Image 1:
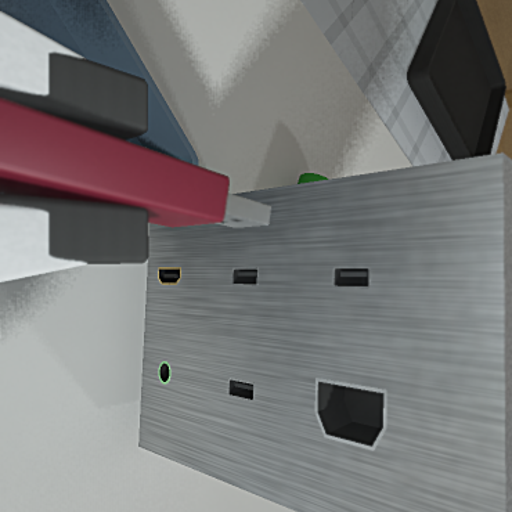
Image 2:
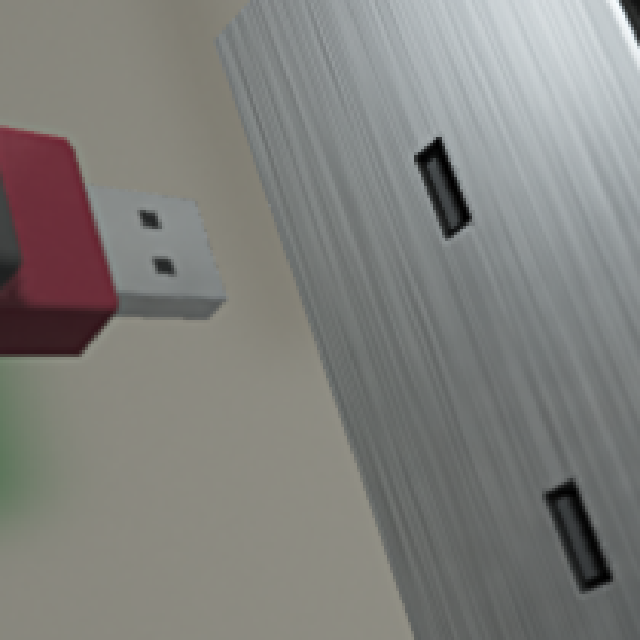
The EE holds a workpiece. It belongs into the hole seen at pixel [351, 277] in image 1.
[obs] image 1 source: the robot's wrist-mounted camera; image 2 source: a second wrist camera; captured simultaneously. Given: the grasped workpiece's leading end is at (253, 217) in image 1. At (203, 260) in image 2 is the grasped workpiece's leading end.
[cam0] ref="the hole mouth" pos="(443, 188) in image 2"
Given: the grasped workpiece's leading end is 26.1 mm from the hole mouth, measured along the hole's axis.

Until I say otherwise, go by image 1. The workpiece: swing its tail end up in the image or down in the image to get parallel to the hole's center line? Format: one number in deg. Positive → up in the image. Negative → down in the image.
-6

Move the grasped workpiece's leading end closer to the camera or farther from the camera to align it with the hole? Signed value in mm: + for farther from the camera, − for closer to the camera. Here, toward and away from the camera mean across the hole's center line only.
-7.7

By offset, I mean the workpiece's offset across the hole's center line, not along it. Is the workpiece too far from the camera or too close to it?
Too far from the camera, by 7.7 mm.

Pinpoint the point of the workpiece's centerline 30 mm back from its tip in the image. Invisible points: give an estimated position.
(92, 174)

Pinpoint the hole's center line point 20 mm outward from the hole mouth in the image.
(293, 277)

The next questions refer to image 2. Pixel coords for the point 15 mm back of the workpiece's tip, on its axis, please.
(42, 245)

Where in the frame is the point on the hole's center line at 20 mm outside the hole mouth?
(313, 145)

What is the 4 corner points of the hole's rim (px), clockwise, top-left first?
(413, 157), (440, 134), (473, 220), (445, 242)

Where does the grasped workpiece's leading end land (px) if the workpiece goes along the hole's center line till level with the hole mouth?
(386, 290)

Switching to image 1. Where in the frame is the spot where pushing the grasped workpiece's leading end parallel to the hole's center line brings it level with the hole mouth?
(334, 228)
